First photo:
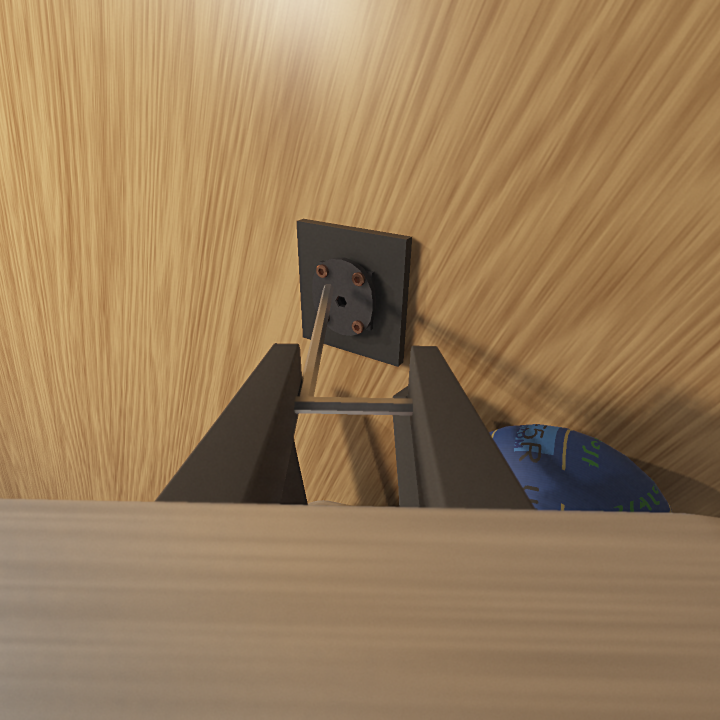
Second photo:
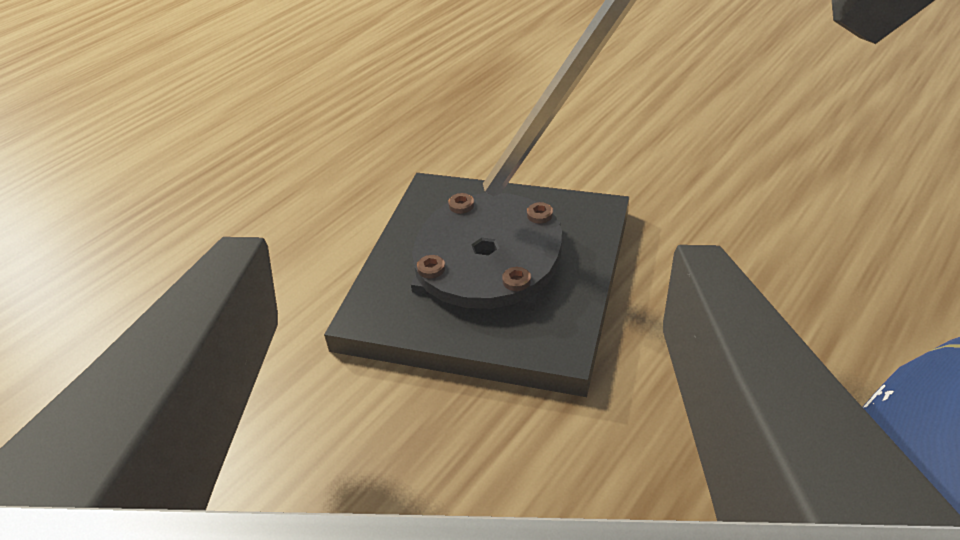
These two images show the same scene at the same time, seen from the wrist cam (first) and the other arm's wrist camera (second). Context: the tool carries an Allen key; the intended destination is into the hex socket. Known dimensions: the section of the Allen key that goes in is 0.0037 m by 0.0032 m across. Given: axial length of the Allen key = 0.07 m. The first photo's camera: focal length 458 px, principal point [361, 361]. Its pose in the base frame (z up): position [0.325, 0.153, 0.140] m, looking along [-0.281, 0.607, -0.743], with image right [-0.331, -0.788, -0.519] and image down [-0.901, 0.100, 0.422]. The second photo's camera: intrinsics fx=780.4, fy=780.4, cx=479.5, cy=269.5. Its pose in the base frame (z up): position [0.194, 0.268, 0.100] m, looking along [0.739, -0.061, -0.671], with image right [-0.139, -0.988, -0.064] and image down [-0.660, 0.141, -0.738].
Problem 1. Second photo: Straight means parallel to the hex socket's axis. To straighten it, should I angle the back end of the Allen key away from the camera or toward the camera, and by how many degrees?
Away from the camera, 11 degrees
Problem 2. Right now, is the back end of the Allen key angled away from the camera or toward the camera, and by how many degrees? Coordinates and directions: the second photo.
Toward the camera, 11 degrees
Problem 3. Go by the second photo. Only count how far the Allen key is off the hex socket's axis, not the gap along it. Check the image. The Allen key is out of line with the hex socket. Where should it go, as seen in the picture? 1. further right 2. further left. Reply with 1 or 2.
2
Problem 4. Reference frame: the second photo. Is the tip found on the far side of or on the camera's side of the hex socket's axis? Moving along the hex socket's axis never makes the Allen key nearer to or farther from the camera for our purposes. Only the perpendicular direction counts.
Far side
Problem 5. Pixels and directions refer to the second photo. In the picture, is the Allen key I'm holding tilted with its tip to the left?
Yes
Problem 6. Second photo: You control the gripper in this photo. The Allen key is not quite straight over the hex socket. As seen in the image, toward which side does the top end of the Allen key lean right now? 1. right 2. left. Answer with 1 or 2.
1
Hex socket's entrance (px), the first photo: [341, 302]
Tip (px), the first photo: [328, 288]
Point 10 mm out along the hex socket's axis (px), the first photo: [325, 311]
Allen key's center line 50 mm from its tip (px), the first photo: [312, 362]
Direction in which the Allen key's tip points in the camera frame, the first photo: [0.02, -0.51, 0.86]
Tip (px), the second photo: [491, 189]
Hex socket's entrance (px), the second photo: [485, 246]
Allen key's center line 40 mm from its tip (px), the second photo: [611, 13]
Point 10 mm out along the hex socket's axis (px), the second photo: [481, 202]
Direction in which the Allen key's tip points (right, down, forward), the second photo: [-0.42, 0.56, 0.71]
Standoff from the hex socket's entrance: 7.1 mm
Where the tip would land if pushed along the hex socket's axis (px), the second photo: [493, 219]
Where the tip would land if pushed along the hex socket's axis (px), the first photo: [339, 282]
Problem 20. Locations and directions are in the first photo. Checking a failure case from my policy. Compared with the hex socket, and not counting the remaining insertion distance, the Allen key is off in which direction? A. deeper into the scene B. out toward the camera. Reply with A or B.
B
